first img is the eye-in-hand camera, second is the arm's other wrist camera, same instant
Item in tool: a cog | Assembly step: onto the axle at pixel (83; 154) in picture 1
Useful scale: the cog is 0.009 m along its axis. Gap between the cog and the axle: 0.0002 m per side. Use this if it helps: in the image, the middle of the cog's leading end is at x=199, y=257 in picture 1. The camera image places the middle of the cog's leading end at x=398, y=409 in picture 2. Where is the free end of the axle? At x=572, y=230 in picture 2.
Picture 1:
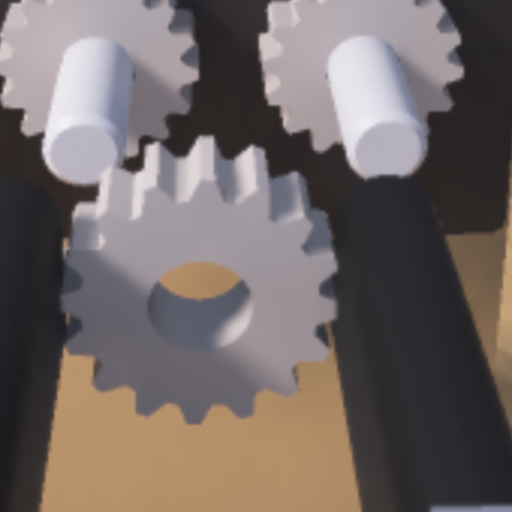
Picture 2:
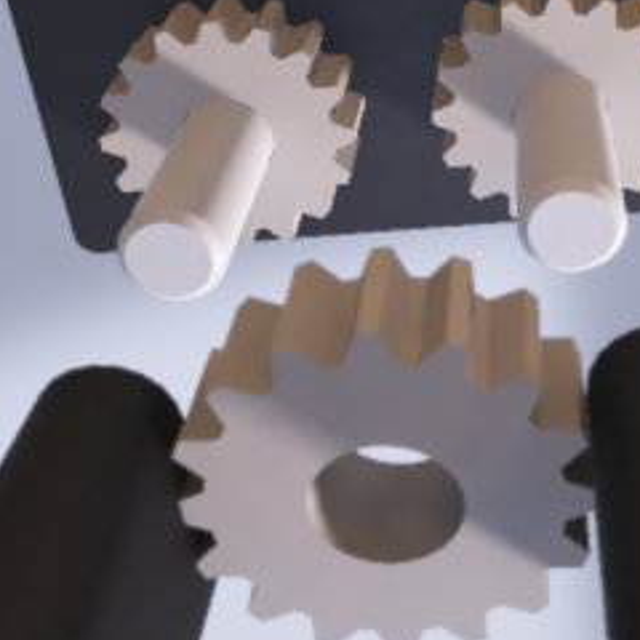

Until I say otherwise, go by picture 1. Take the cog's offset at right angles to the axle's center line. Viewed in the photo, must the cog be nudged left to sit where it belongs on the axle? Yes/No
Yes
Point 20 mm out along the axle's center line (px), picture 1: x=69, y=241
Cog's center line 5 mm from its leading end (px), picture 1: x=199, y=282
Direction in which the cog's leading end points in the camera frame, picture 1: [-0.04, -0.33, 0.94]
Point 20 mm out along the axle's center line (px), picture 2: x=586, y=369
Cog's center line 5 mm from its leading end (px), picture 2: x=392, y=458
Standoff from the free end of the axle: 23 mm
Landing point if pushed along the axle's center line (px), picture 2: x=419, y=240
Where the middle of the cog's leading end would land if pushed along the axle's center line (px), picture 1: x=198, y=154
